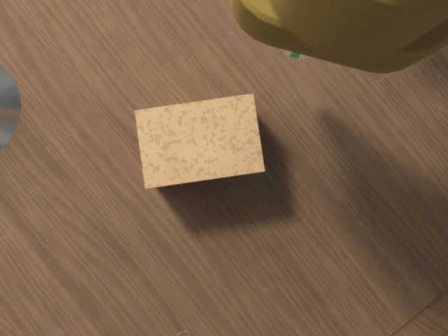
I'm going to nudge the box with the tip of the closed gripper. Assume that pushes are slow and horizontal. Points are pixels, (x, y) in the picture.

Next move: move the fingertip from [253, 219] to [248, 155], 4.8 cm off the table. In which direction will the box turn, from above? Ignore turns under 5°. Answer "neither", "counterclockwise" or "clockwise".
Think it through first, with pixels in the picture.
In the picture, it goes mostly up.
The center of mass is at [200, 142].
The push's line passes right of the center of mass.
Pushing up, right of the center of mass, turns it counterclockwise.
Answer: counterclockwise
